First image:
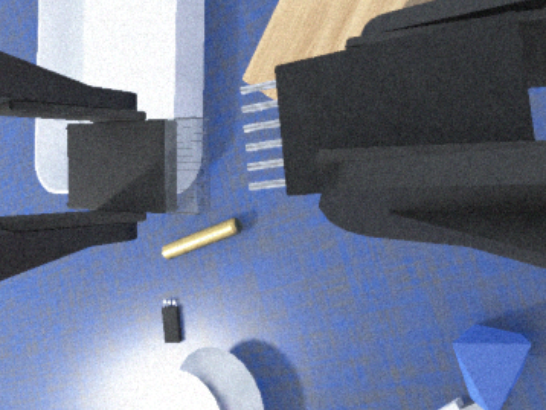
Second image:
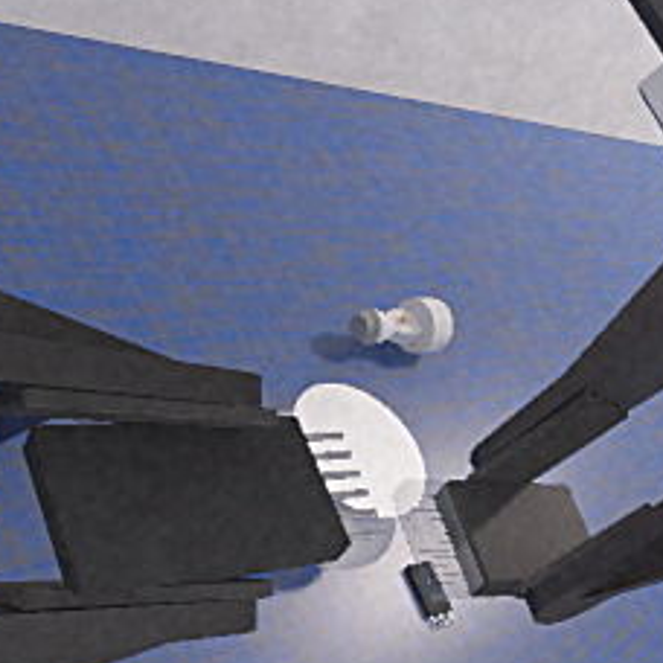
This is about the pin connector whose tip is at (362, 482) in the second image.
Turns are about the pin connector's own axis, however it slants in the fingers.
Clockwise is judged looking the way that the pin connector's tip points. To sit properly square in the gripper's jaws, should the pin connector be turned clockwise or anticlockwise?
clockwise
